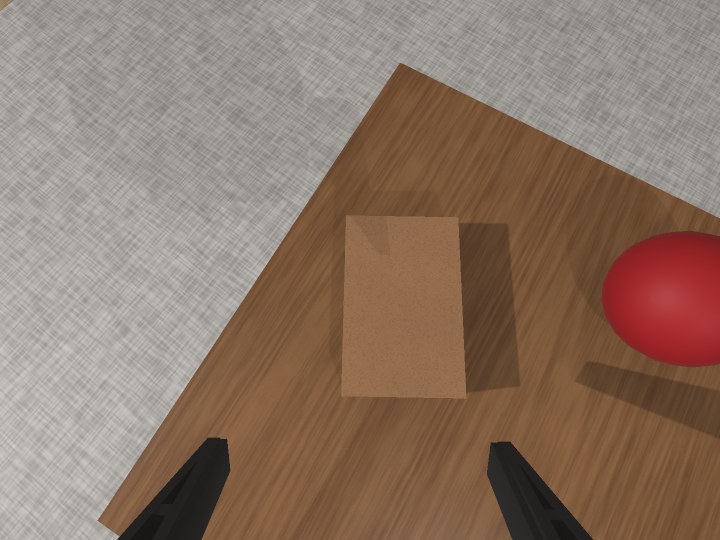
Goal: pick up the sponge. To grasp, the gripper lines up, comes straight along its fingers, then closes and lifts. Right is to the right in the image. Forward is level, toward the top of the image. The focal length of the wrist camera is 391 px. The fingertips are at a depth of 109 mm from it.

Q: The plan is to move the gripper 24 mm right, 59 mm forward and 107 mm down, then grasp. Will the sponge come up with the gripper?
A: Yes.

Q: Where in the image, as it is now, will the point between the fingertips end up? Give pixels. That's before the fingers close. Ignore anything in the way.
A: [400, 304]

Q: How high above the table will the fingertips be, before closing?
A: 12 mm
